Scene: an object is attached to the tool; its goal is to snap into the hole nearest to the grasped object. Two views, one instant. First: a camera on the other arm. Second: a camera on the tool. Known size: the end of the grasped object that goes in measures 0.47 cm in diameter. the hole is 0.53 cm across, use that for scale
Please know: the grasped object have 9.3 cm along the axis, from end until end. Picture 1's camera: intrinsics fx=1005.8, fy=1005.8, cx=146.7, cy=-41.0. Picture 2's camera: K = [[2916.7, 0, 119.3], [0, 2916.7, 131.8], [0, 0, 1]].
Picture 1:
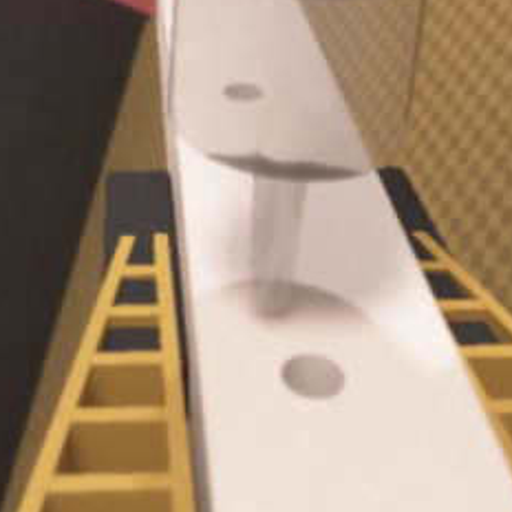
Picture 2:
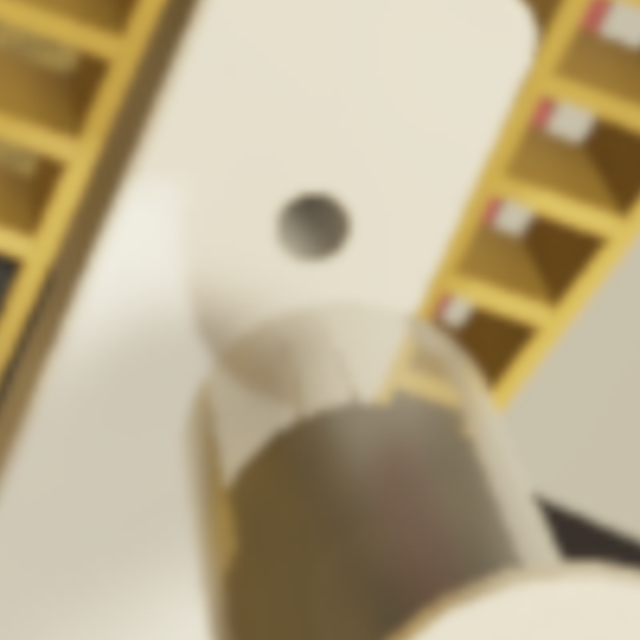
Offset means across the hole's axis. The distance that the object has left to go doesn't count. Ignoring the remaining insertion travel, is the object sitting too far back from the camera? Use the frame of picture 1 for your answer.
Yes.

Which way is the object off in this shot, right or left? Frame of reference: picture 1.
It's off to the left.

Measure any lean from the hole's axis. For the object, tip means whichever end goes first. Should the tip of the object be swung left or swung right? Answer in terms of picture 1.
It should be swung right.
